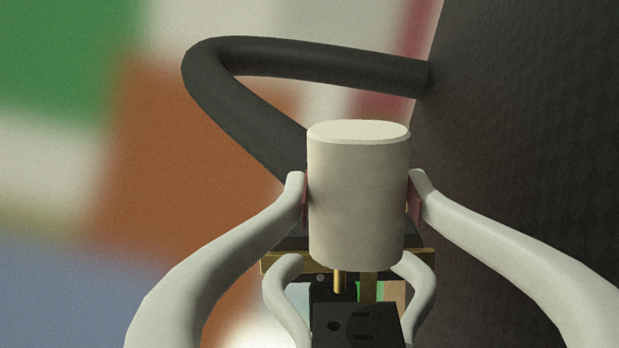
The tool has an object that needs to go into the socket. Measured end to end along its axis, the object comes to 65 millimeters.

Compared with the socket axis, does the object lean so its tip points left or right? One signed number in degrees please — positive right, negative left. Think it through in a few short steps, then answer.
Tip at [354, 292]
50 mm back along its center line: [357, 171]
If it were straight, that would be at [353, 172]
The difference has a component of 3.7 px right
At about 2.9 px/mm, that's 3.7 / 2.9 = 1.3 mm
Its rear end leans asin(1.3 / 50) = 1° that way, so its tip points left
So: -1
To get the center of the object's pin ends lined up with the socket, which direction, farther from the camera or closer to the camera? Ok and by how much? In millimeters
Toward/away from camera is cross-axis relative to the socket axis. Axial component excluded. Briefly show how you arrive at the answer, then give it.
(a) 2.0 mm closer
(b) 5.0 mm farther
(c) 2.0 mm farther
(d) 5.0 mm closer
Tip at [354, 292], socket at [349, 324]
Gap along the axis ≈ 11.7 mm
Pushed straight in, it lands at [355, 316]
Its miss has a component of 8.7 px farther from the camera
Scale that way ≈ 1.74 px/mm
Offset = 8.7 / 1.74 = 5.0 mm
So: d
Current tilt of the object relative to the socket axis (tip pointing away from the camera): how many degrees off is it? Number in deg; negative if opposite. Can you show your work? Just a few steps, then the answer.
If it were straight, the object would be seen about 53° from end-on
It's seen about 54° from end-on
Its rear end leans 54 - 53 = 1° farther from the camera, so its tip points closer to the camera
So: -1
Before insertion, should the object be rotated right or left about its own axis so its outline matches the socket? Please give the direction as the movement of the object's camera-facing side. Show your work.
Across its tip, its midline runs from [333, 290] to [376, 293]
Matched to the socket, that would run from [333, 292] to [375, 292]
So it's rolled about 7° left
So: right
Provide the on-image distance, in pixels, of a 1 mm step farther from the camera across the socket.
1.8
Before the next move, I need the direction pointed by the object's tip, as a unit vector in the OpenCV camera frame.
[0.01, 0.94, 0.35]
